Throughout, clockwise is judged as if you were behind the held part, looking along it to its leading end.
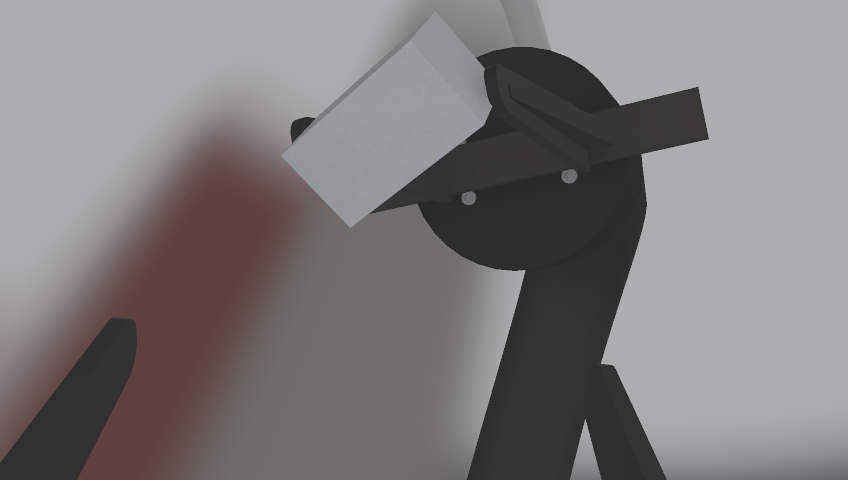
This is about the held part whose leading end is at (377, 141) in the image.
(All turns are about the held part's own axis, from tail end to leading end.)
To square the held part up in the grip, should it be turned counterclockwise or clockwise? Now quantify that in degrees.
23° counterclockwise
